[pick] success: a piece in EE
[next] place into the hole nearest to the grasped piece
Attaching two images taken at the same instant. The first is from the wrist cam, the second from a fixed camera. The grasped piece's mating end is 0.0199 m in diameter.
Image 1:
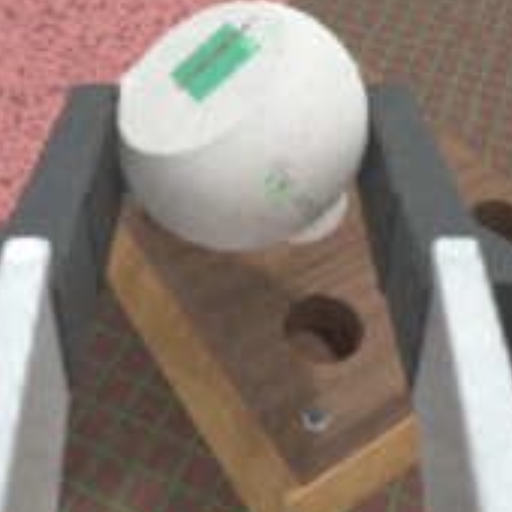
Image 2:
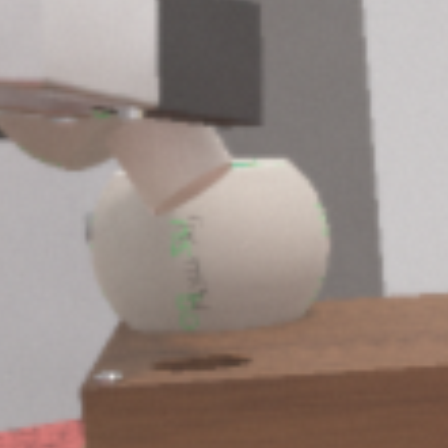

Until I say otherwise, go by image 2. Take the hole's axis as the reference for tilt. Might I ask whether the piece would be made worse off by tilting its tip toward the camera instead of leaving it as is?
Yes
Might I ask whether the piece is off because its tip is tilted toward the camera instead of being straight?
Yes
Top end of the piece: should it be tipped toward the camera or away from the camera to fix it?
toward
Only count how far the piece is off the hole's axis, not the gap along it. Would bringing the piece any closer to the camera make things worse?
No
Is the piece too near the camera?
No
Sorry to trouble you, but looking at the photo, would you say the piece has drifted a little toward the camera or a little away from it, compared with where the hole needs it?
away
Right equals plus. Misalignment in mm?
1.6 mm
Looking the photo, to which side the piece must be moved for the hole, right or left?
Left
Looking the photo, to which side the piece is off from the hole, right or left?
Right
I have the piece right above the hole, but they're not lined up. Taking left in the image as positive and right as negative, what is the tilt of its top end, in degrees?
27.9°
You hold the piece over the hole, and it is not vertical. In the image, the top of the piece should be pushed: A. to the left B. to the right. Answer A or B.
B
